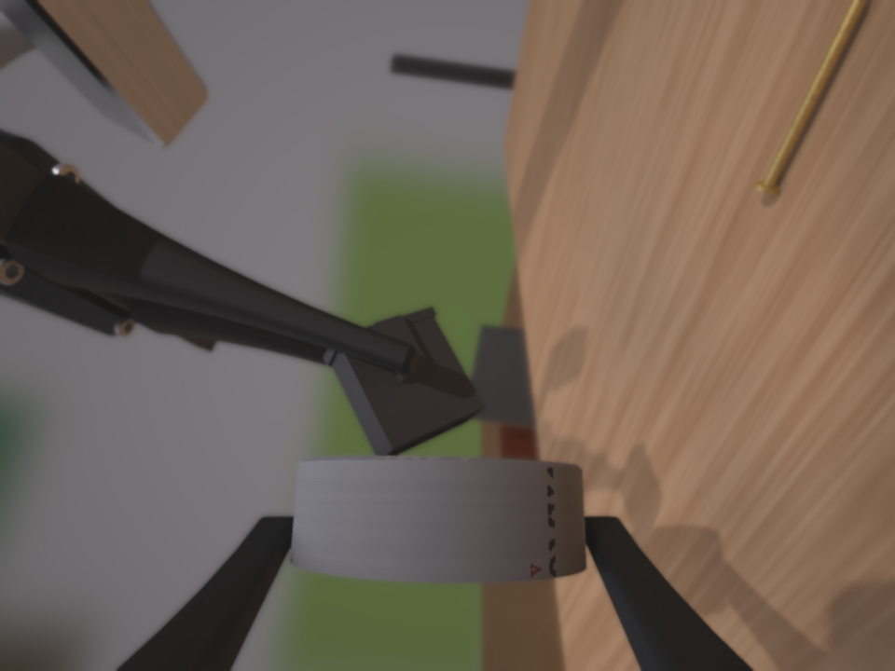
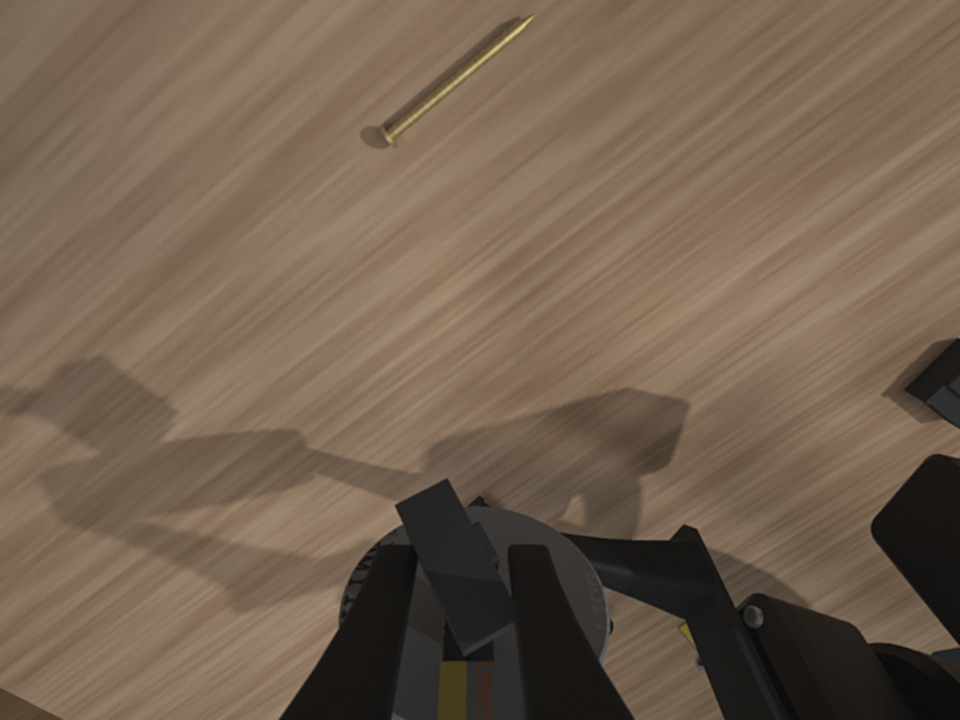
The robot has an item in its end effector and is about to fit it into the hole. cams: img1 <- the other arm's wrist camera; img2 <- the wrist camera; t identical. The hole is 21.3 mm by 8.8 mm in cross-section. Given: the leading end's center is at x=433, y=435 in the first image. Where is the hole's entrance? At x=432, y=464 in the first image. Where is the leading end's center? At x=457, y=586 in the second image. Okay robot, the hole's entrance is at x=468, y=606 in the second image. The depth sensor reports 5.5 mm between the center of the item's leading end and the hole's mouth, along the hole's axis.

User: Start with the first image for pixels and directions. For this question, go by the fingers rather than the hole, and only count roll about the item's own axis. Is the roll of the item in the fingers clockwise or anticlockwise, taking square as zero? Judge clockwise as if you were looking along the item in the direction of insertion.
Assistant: Anticlockwise
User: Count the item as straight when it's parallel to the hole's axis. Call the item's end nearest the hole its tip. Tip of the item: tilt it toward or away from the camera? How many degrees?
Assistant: Away, 2°
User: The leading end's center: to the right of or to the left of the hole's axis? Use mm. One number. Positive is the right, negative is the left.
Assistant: 0.1
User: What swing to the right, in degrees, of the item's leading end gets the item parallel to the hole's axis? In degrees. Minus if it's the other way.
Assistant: -30
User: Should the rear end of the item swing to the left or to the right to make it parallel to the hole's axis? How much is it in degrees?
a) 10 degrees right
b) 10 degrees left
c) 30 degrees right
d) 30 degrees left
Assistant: c
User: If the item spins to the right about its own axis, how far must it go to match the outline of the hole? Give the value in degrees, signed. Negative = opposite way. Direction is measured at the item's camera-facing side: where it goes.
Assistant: -28
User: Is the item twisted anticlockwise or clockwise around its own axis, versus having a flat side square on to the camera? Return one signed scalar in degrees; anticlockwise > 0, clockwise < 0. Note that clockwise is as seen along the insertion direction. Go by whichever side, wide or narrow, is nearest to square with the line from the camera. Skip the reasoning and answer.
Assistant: 27
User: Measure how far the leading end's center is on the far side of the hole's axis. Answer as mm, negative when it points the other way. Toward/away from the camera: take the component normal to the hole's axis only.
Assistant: 1.9
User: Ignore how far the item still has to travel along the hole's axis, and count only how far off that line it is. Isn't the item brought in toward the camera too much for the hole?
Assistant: No
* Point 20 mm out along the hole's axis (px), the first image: x=435, y=358
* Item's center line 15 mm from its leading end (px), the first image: x=397, y=367
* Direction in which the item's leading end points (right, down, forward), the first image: [0.47, 0.84, -0.26]
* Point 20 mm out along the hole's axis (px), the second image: x=468, y=527
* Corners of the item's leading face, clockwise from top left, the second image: x=411, y=545, x=452, y=523, x=507, y=631, x=463, y=657
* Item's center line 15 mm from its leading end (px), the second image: x=456, y=569
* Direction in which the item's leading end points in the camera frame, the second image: [-0.02, 0.51, 0.86]
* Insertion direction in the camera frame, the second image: [-0.01, 0.87, 0.50]
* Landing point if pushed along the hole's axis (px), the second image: x=457, y=607
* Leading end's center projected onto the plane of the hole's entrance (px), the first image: x=432, y=465
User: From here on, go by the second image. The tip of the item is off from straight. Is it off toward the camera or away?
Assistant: away
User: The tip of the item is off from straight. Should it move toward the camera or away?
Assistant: toward
